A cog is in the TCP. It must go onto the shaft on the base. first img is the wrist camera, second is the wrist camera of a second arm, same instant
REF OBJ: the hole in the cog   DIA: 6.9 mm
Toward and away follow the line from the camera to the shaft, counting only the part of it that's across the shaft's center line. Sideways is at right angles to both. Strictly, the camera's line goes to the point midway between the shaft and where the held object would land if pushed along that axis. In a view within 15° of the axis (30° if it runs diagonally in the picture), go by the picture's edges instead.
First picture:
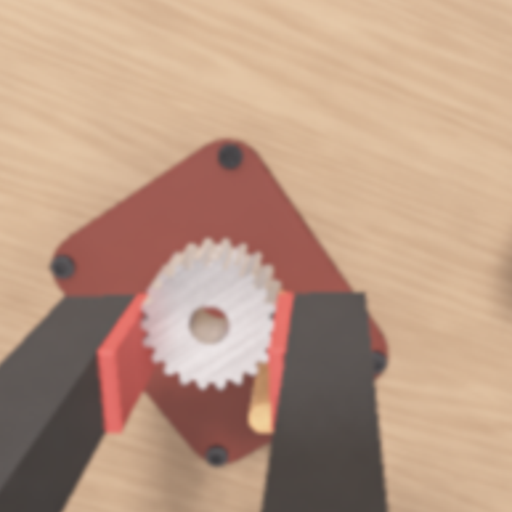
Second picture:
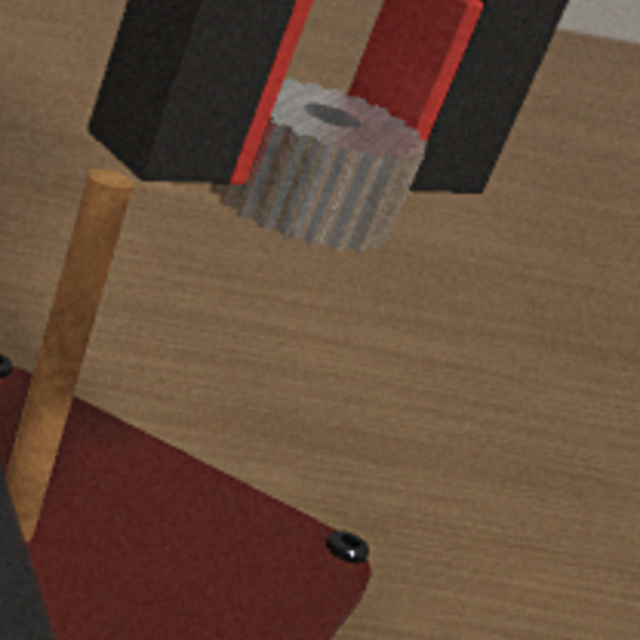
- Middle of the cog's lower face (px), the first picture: [219, 299]
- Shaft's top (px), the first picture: [265, 418]
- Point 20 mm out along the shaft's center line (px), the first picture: [257, 475]
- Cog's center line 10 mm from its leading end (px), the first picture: [211, 319]
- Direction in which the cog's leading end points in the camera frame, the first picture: [0.00, -0.28, 0.96]
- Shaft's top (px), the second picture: [110, 178]
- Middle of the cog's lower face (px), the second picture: [296, 206]
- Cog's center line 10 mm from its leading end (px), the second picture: [324, 134]
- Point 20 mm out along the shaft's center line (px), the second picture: [147, 47]
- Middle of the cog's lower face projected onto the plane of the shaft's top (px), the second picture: [271, 279]
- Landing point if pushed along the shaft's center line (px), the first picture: [225, 279]
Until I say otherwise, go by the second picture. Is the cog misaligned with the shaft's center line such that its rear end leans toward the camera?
Yes
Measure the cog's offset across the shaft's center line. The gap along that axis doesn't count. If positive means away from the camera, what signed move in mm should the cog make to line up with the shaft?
+19.6 mm
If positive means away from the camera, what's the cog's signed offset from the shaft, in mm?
-19.6 mm
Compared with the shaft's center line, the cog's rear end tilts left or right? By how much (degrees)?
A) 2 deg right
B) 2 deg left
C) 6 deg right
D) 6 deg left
A
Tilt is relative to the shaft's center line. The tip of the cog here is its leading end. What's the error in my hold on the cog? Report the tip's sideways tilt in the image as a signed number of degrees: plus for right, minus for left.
-2°
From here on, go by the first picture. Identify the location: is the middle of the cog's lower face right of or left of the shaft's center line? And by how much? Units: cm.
1.30 cm left
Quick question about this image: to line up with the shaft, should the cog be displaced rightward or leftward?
It should be displaced rightward.
